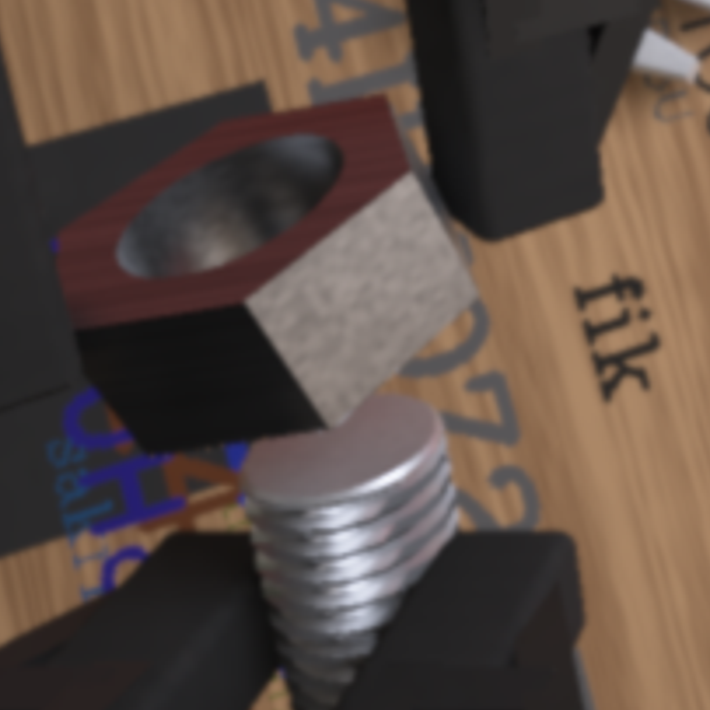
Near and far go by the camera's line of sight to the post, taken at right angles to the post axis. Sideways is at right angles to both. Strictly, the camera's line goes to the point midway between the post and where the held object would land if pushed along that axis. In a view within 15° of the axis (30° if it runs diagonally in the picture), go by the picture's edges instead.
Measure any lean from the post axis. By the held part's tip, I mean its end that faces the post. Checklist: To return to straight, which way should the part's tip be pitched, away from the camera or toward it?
The tip should be pitched 6° toward the camera.
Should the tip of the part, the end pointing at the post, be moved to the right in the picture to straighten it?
No
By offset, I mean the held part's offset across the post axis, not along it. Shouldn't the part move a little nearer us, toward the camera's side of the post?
Yes
